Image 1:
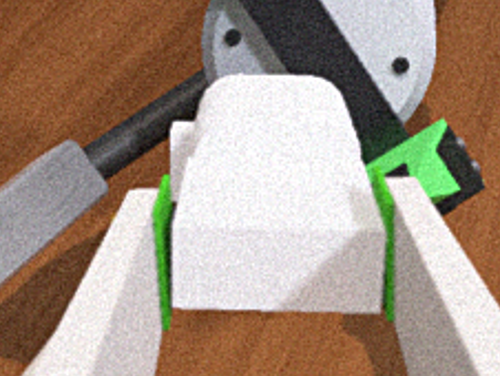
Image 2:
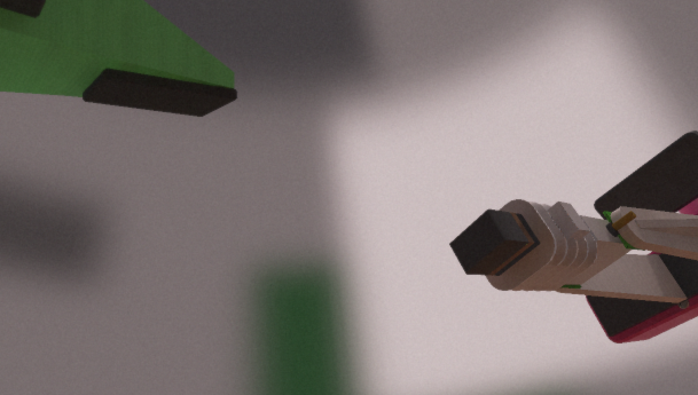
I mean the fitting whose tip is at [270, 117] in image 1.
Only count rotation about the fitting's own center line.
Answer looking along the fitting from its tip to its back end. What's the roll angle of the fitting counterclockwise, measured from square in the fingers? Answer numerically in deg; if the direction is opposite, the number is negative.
4
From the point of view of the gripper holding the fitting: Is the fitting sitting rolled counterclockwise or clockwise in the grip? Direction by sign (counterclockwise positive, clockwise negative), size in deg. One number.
-4
